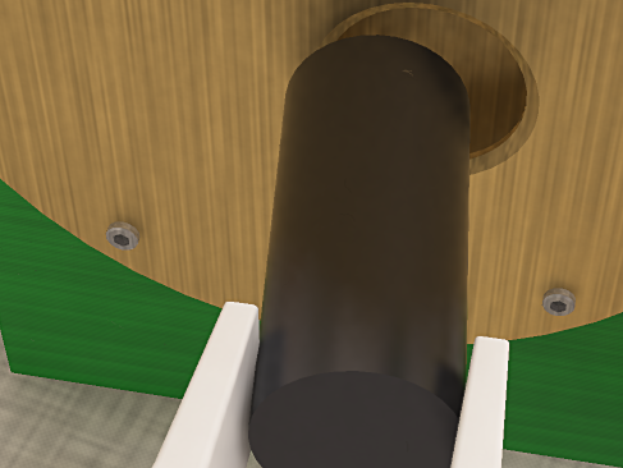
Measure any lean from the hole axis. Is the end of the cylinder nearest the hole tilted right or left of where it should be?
left
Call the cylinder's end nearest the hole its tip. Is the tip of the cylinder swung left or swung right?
It's swung left.
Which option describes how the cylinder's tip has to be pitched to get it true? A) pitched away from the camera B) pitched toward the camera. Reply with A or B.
B
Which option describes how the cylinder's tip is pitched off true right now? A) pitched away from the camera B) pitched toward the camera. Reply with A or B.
A
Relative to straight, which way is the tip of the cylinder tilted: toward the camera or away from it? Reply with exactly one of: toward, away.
away
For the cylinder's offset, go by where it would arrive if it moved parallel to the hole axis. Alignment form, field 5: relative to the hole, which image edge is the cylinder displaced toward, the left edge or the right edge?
Left edge
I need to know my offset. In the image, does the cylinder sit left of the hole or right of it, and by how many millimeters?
Left of it, 6 mm
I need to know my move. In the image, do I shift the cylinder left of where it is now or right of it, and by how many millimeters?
Right of it, 6 mm
